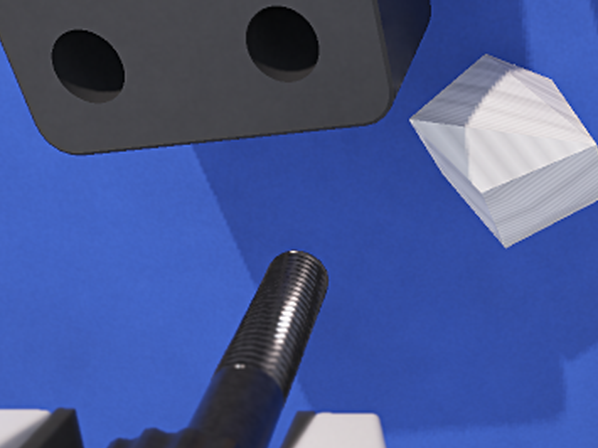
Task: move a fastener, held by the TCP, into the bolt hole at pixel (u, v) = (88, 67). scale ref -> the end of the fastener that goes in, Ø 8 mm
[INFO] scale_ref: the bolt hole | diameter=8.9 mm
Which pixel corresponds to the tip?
(299, 277)

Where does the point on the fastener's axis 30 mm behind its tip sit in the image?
(244, 400)

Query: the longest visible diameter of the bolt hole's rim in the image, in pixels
83 px

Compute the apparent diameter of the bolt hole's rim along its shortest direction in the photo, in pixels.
62 px

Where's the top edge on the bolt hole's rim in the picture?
(78, 29)

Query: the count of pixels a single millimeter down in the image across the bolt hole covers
8.6

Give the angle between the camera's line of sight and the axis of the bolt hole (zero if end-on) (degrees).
30°

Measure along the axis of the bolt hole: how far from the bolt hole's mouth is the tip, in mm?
10.1 mm

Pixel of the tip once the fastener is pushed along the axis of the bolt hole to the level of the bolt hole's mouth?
(315, 242)

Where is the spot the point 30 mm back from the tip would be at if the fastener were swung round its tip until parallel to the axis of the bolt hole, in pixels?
(234, 412)

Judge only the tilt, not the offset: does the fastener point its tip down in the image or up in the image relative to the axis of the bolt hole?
Down

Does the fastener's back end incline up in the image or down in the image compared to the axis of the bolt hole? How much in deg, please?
Up, 3°

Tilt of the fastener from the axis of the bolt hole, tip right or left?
Left

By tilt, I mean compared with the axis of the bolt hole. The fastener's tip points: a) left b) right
a

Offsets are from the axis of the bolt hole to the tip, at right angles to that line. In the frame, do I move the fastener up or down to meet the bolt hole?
up

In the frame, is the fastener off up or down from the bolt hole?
down
